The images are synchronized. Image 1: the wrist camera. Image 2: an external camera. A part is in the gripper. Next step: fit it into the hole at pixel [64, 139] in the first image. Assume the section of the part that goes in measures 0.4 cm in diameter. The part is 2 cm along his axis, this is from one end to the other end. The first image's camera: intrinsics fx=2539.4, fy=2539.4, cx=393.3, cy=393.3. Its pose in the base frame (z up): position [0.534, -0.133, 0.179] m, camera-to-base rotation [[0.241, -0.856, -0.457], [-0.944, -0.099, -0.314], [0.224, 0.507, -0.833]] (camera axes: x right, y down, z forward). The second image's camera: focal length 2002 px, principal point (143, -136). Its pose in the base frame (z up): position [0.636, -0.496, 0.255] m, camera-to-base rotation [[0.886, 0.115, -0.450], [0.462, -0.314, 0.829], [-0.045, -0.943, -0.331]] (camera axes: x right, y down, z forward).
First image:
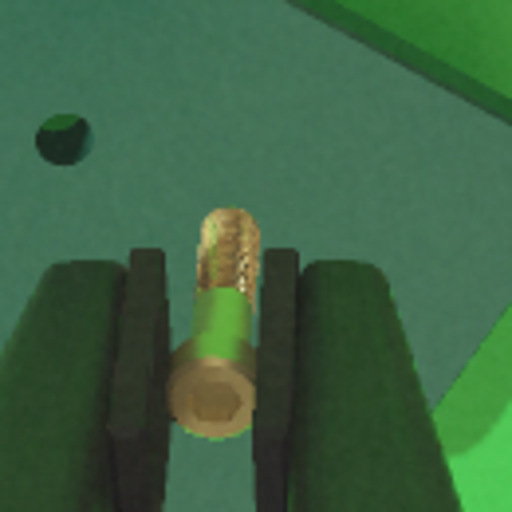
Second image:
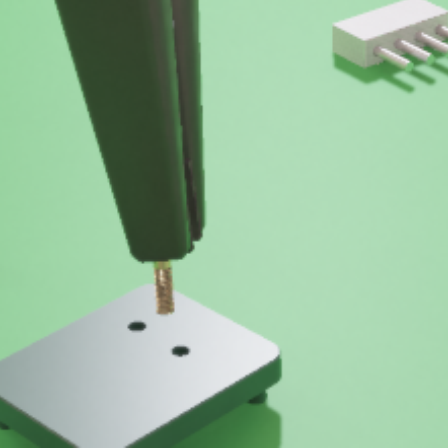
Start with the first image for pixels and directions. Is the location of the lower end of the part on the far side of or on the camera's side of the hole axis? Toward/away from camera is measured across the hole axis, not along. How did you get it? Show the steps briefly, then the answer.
The first image: tip at (231, 230), hole at (64, 139)
The second image: tip at (165, 312), hole at (180, 350)
Let g be the gap along the axis, d the offset away from the first image's camera, and s the offset to the right in the first image
s ≈ 9.1 mm
In the first image it looks 8.7 mm out along the axis: 0.44 g + 0.9 d - 0.05 s = 8.7
In the second image it looks 8.0 mm out along the axis: 0.84 g + 0.01 d - 0.55 s = 8.0
Solving: g = 15.5 mm, d = 2.6 mm
Answer: Far side

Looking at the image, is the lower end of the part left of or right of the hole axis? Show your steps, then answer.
Tip at (231, 230), hole at (64, 139)
Gap along the axis ≈ 15.5 mm
Pushed straight in, it lands at (195, 134)
Its miss has a component of 125.7 px right
Scale that way ≈ 13.83 px/mm
Offset = 125.7 / 13.83 = 9.1 mm
Answer: Right

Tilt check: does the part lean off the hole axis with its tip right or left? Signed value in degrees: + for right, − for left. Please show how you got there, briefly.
Tip at (231, 230)
10 mm back along its center line: (223, 312)
If it were straight, that would be at (257, 300)
The difference has a component of 36.3 px left
At about 15.5 px/mm, that's 36.3 / 15.5 = 2.3 mm
Its back end leans asin(2.3 / 10) = 13° that way, so its tip points right
Answer: 13

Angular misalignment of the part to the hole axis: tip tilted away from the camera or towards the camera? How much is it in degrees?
Towards, 1 degree

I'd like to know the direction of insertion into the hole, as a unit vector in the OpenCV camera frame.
[-0.22, -0.51, 0.83]

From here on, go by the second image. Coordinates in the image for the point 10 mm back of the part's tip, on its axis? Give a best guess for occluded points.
(162, 265)

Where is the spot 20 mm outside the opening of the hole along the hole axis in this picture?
(176, 270)

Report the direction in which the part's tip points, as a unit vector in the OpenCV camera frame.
[0.07, 0.99, 0.10]

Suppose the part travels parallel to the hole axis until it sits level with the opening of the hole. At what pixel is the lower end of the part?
(168, 375)

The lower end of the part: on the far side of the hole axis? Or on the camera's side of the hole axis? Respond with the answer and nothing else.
Camera's side
